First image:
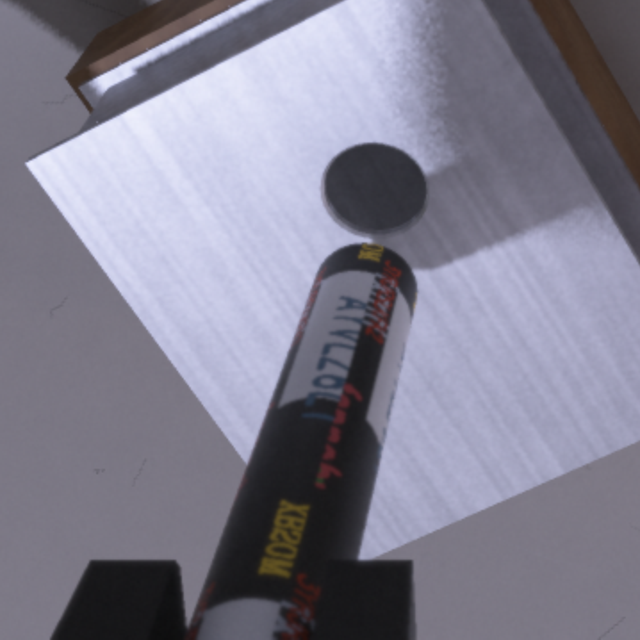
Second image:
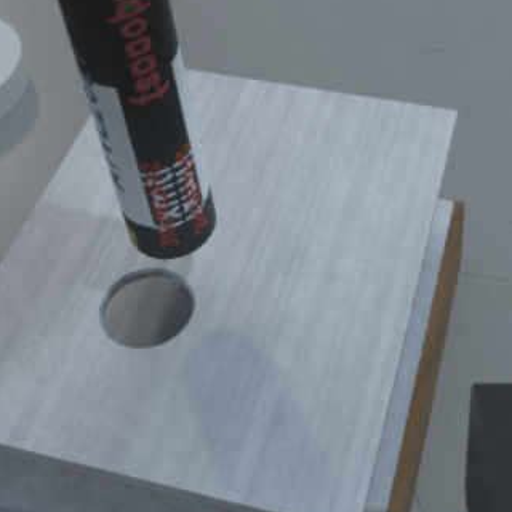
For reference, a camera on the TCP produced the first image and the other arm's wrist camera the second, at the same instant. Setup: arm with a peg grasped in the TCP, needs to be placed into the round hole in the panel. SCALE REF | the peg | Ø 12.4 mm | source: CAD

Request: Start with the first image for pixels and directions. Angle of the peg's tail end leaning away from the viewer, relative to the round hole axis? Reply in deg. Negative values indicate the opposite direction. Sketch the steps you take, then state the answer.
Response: Tip at (367, 284)
50 mm back along its center line: (289, 550)
If it were straight, that would be at (299, 583)
The difference has a component of 28.9 px toward the viewer
At about 8.84 px/mm, that's 28.9 / 8.84 = 3.3 mm
Its tail end leans asin(3.3 / 50) = 4° that way, so its tip points away from the viewer
Final answer: -4
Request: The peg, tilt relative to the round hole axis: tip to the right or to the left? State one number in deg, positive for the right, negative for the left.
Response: 2
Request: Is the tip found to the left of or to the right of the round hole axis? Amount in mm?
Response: 1.8 mm right
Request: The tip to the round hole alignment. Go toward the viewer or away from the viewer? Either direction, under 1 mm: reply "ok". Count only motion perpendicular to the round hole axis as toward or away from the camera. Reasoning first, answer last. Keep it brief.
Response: The first image: tip at (367, 284), round hole at (375, 191)
The second image: tip at (174, 228), round hole at (147, 306)
Let g be the gap along the axis, d the offset away from the first image's camera, and s the offset to the right in the first image
s ≈ 1.8 mm
In the first image it looks 11.0 mm out along the axis: 0.49 g + 0.87 d - 0.01 s = 11.0
In the second image it looks 5.8 mm across the axis (right is positive): 0.96 d - 0.28 s = 5.8
Solving: g = 10.8 mm, d = 6.6 mm
Final answer: toward
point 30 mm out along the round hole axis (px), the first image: (341, 327)
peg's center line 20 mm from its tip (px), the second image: (149, 132)
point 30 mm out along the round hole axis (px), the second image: (116, 158)
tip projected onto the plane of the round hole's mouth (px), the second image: (182, 277)
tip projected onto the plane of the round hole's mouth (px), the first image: (378, 238)
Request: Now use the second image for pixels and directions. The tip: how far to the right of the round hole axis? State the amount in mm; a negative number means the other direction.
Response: 5.7
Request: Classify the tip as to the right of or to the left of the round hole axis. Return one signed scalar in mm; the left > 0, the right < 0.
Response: -5.7
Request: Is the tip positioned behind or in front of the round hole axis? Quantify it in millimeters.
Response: 3.7 mm behind
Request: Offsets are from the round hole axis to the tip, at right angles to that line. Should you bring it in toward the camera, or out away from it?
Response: In toward the camera
